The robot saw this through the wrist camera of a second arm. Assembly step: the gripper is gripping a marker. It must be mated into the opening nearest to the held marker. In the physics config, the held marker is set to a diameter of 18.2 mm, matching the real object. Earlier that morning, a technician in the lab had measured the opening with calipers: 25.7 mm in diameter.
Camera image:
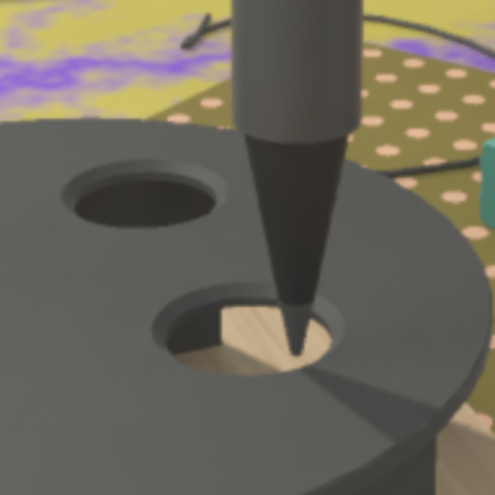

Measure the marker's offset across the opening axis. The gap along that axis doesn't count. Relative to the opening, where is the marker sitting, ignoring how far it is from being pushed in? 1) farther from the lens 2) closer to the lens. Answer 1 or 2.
2

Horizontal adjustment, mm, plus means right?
-7 mm
